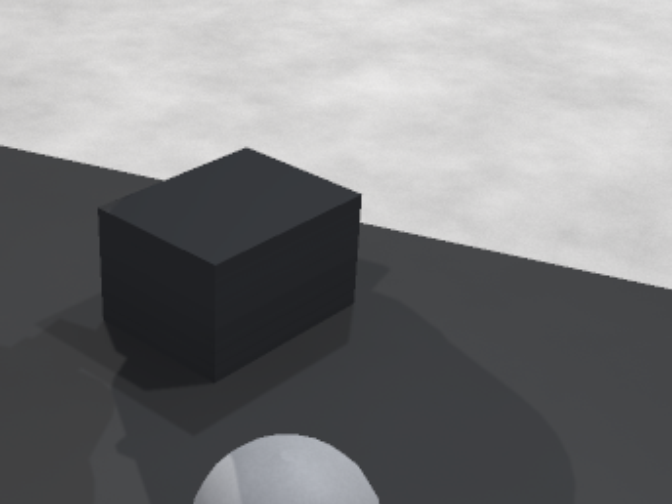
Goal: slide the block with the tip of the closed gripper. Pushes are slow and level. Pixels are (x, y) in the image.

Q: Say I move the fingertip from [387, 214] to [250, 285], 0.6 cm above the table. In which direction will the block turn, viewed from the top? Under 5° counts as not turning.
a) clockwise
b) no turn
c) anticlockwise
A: b

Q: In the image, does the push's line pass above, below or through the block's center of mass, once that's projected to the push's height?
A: Through it

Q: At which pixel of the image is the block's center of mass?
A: [231, 257]
